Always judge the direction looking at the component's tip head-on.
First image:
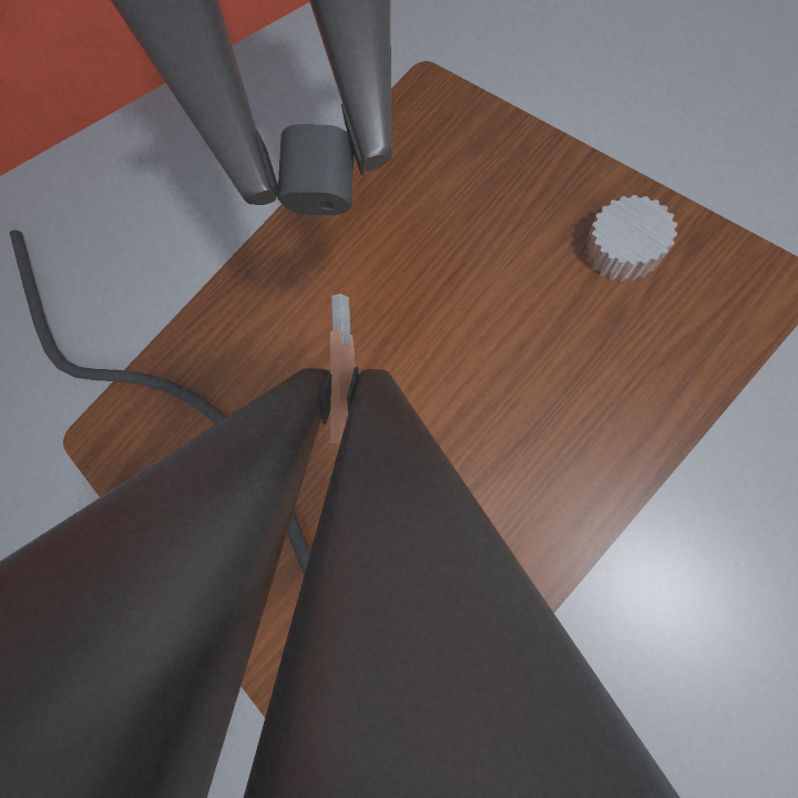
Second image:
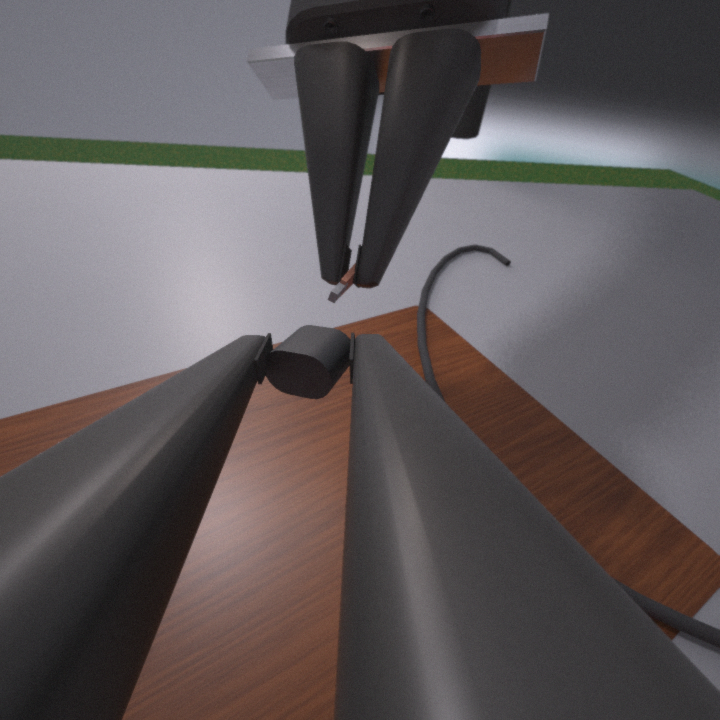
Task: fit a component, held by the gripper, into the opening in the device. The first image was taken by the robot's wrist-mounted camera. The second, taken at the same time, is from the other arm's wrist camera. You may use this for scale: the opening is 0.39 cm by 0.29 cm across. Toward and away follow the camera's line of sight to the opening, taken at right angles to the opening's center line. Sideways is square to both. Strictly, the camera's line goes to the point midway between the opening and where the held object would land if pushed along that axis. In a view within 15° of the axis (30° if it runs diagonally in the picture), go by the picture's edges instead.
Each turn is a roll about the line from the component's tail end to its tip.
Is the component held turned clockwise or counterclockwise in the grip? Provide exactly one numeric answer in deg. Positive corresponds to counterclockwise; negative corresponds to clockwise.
-25
